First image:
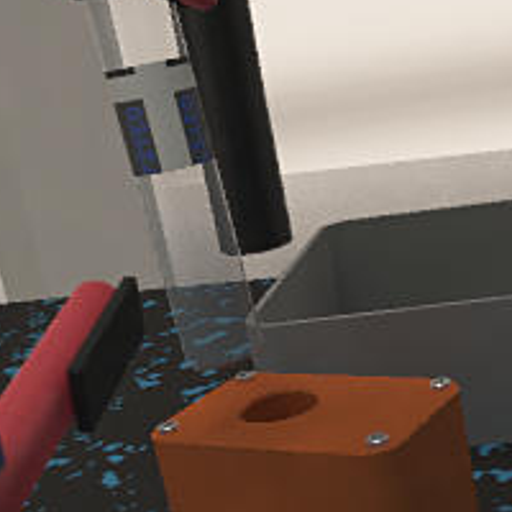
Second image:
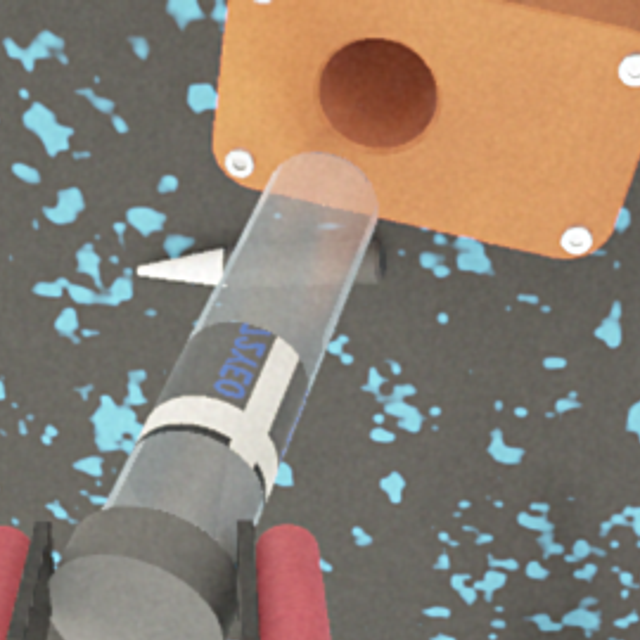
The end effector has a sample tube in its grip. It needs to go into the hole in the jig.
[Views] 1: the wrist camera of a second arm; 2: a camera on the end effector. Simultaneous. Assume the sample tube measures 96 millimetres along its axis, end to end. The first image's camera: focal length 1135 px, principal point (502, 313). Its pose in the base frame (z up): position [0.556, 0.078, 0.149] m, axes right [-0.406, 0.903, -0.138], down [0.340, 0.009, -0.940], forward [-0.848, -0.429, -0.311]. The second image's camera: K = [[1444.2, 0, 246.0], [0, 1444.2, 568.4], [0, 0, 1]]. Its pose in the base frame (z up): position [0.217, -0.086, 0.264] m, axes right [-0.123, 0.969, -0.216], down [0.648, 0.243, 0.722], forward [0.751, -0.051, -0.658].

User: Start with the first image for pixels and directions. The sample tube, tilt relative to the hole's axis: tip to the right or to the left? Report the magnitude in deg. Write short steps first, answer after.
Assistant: Tip at (226, 357)
50 mm back along its center line: (171, 154)
If it were straight, that would be at (180, 154)
The difference has a component of 8.6 px to the left
At about 4.49 px/mm, that's 8.6 / 4.49 = 1.9 mm
Its back end leans asin(1.9 / 50) = 2° that way, so its tip points to the right
Answer: right, 2 degrees
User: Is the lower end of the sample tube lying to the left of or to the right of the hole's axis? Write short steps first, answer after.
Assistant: Tip at (226, 357), hole at (279, 404)
Gap along the axis ≈ 17.0 mm
Pushed straight in, it lands at (241, 421)
Its miss has a component of 40.6 px to the left
Scale that way ≈ 4.1 px/mm
Offset = 40.6 / 4.1 = 9.9 mm
Answer: left
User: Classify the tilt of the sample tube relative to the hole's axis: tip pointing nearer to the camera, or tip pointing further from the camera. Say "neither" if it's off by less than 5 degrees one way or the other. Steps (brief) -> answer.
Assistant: If it were straight, the sample tube would be seen about 72° from end-on
It's seen about 75° from end-on
Its back end leans 75 - 72 = 3° further from the camera, so its tip points nearer to the camera
Answer: neither
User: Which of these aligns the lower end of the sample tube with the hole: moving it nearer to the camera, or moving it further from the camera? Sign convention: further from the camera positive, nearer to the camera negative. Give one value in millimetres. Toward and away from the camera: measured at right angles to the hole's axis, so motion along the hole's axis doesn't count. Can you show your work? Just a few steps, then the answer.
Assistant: The first image: tip at (226, 357), hole at (279, 404)
The second image: tip at (323, 200), hole at (377, 97)
Let g be the gap along the axis, d the offset away from the first image's camera, and s the offset to the right in the first image
s ≈ -9.9 mm
In the first image it looks 14.0 mm out along the axis: 0.94 g + 0.35 d + 0.01 s = 14.0
In the second image it looks 17.8 mm out along the axis: 0.5 g - 0.61 d - 0.61 s = 17.8
Solving: g = 17.0 mm, d = -5.4 mm
Answer: +5.4
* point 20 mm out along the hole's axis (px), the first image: (263, 331)
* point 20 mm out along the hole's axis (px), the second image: (357, 161)
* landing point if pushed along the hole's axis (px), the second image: (341, 145)
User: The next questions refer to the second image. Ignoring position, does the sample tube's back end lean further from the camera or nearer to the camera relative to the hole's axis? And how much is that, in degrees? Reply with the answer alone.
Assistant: 0 degrees
